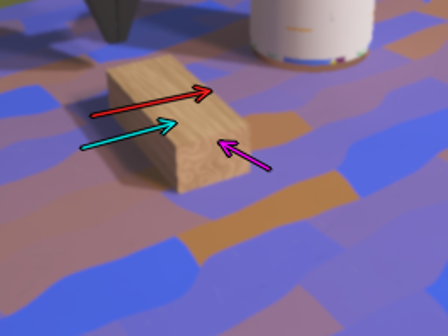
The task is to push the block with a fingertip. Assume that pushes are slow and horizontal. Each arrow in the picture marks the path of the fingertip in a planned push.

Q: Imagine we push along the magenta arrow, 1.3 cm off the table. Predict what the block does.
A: It slides along with almost no turn.
